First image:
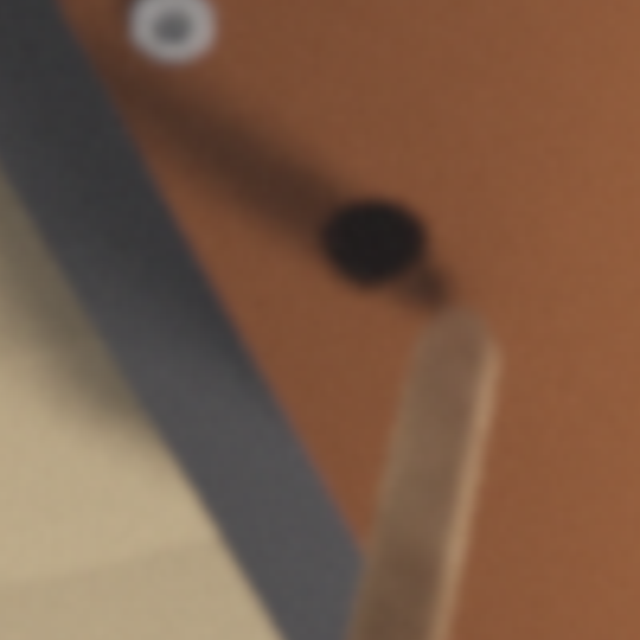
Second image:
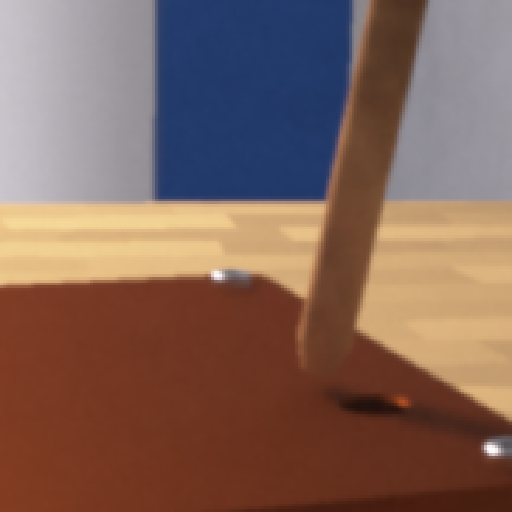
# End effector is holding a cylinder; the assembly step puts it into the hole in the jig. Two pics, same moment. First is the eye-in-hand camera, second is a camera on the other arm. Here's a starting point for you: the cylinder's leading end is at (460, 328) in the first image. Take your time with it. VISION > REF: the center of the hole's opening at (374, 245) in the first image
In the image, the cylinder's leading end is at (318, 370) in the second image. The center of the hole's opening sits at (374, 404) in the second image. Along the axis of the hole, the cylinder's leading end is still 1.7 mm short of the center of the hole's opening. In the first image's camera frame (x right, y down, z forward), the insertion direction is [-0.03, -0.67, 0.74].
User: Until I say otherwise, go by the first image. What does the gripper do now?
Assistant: Swing the cylinder's rear end 10 degrees right, pivoting on its leading end. Shift the cylinder 4.8 mm left and 5.3 mm toward the camera. Then guide it straight in.
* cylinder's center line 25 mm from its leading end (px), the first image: (406, 588)
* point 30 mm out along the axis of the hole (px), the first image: (394, 563)
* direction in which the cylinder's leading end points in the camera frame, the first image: [0.15, -0.66, 0.73]
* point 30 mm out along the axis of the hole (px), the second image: (388, 70)
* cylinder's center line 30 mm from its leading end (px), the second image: (388, 50)
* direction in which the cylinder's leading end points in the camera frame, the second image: [-0.21, 0.93, 0.29]
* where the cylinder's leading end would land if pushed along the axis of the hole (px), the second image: (318, 388)
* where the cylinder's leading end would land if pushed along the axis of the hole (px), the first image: (459, 312)
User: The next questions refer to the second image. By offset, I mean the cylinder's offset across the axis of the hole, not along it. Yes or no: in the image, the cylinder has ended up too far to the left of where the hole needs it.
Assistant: Yes
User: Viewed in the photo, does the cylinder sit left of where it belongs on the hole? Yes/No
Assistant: Yes
